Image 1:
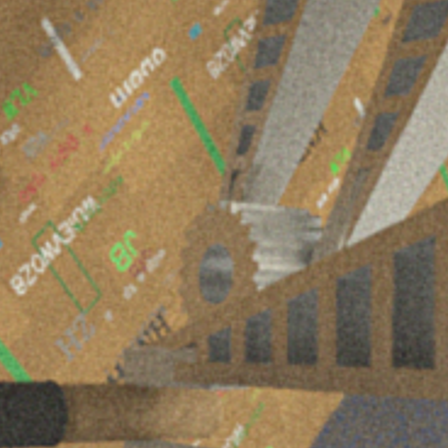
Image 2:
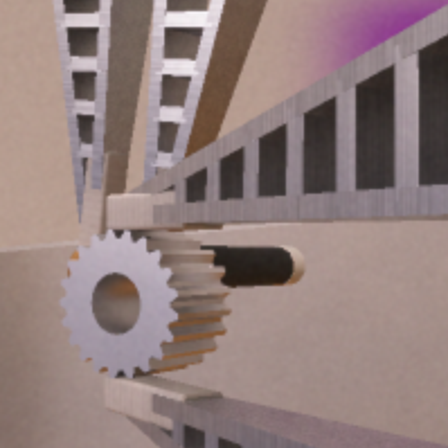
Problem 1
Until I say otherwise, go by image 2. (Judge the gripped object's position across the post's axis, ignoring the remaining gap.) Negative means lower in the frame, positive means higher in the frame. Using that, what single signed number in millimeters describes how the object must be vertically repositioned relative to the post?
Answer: +7.4 mm
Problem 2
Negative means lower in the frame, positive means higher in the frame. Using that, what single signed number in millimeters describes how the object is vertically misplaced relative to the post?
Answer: -7.4 mm
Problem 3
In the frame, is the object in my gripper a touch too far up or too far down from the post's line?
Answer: down
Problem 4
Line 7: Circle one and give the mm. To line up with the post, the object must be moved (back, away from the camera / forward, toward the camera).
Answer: Back, away from the camera, 26.0 mm
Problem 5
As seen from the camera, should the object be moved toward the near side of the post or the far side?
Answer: far
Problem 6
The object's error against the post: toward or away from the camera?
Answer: Toward
